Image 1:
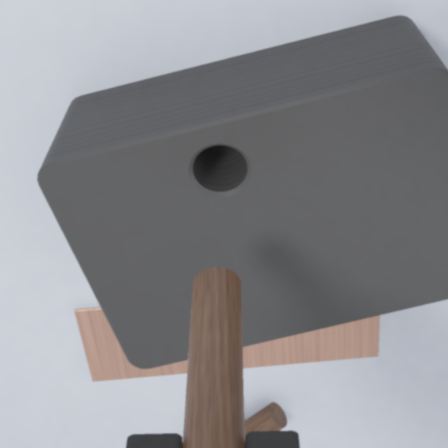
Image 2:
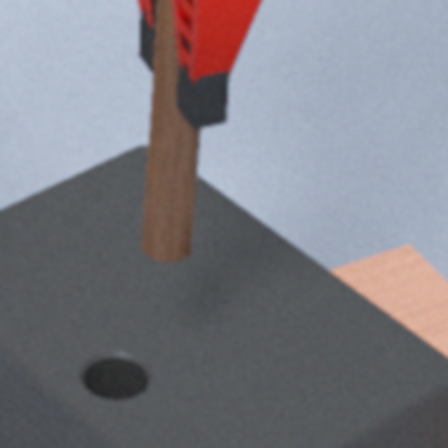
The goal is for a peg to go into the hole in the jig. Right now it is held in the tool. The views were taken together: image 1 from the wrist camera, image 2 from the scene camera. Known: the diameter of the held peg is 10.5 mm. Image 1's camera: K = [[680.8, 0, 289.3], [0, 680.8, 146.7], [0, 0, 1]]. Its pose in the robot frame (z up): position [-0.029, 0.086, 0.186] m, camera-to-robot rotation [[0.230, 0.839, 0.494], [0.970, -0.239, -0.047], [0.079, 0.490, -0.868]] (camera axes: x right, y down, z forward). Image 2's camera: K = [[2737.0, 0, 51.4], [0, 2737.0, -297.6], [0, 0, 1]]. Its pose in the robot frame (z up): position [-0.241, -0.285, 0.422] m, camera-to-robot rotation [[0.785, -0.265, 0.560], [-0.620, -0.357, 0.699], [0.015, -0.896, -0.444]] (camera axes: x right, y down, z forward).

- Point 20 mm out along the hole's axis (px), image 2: x=118, y=299
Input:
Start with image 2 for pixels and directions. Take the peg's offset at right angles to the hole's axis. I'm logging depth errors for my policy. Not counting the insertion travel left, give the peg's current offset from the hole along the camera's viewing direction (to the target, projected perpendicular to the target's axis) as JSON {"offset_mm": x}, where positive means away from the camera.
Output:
{"offset_mm": 4.1}
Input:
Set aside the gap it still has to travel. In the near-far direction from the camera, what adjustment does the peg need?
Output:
Move it nearer the camera.
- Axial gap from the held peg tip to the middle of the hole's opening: 3.09 cm
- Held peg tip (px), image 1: x=217, y=285
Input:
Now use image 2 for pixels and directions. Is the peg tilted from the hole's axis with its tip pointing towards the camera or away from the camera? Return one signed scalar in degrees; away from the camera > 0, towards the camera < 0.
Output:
-1
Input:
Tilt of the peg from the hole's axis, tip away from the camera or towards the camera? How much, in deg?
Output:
1° towards
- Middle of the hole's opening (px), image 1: x=220, y=170
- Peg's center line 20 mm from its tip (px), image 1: x=215, y=356
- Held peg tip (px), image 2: x=166, y=246
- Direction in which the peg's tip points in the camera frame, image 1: [-0.08, -0.51, 0.86]
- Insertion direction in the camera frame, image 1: [-0.08, -0.49, 0.87]
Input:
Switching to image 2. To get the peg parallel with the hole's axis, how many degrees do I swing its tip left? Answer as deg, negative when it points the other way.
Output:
-1
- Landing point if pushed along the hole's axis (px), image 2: x=161, y=364
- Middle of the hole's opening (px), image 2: x=115, y=375
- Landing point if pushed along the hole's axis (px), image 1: x=218, y=205
